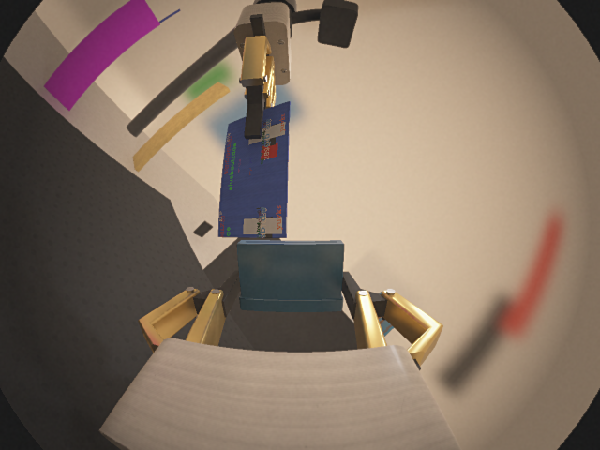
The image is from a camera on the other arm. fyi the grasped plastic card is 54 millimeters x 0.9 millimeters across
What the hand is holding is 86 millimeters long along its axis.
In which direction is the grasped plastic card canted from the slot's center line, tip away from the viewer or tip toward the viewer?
toward
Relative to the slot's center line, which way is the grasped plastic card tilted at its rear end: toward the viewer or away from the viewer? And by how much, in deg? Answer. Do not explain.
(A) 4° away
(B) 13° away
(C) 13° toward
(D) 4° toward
B
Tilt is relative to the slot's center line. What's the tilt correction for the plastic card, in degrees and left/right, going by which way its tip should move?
3° right
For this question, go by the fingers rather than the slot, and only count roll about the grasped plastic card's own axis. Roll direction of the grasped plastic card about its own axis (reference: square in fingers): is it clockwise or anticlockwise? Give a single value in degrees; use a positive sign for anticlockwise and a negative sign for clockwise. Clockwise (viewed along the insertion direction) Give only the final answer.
-27
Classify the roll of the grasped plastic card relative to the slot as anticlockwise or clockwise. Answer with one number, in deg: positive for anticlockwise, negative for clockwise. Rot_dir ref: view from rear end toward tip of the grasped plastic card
-27
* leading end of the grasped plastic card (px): x=247, y=237
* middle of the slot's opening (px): x=290, y=242
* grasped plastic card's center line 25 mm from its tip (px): x=249, y=196
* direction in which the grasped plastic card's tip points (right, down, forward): [-0.01, 1.00, -0.08]
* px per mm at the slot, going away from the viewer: 0.4
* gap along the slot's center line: 3 mm
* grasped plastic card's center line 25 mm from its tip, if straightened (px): x=246, y=195
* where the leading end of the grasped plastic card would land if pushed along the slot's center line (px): x=248, y=242
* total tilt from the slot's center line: 13°
